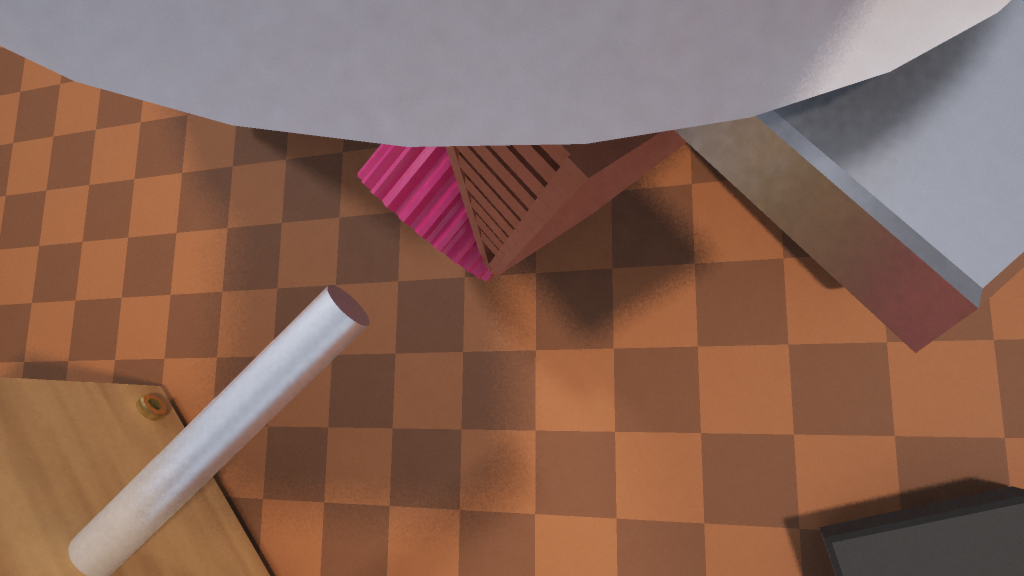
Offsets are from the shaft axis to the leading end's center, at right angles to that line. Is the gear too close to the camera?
No.
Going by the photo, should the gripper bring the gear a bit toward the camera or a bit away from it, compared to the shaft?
A bit toward the camera, 13 mm.
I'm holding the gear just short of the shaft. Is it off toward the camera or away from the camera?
It's off away from the camera.
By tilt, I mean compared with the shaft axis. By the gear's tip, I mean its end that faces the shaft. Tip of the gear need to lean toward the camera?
No
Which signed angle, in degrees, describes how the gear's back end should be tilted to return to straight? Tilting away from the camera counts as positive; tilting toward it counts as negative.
-3.5°
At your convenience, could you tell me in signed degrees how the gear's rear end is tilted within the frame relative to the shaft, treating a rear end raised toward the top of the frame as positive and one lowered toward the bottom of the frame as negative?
+5.8°
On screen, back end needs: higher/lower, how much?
Lower, 5.8°
